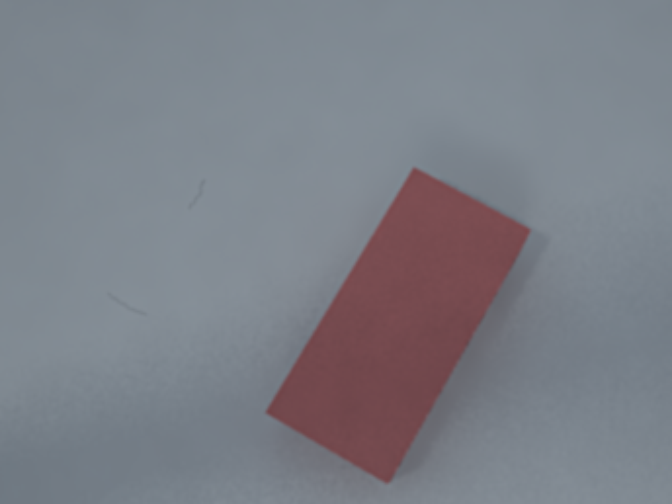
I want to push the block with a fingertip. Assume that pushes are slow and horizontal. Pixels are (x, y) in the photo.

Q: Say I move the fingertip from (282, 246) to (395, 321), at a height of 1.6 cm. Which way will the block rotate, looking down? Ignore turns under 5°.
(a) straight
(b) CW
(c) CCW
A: a
